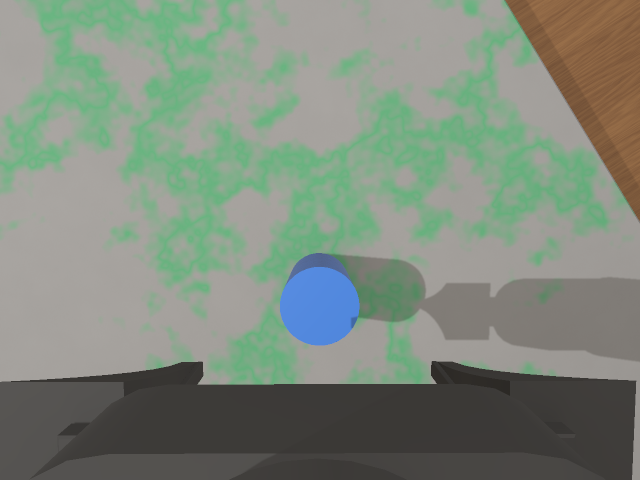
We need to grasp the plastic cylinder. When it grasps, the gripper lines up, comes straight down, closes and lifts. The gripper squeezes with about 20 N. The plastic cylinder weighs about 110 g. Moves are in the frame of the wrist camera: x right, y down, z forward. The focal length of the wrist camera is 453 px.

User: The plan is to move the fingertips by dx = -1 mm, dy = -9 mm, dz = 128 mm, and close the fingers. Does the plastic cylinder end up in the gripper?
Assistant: Yes.

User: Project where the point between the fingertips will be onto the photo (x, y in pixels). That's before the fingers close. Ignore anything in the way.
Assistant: (317, 294)

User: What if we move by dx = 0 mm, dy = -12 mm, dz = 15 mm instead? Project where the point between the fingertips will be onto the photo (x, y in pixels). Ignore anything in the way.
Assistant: (317, 323)

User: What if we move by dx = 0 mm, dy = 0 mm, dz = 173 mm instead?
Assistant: (318, 299)
